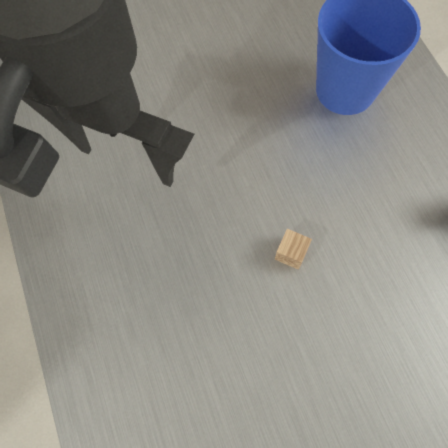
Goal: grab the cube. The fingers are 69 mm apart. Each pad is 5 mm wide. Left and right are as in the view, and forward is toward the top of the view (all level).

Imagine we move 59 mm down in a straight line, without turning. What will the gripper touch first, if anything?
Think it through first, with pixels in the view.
Path of the gripper's tip: (126, 166) to (140, 196)
Height above the table: 53 mm to -6 mm
After 53 mm, a finger hits the table at (105, 182).
Answer: The table
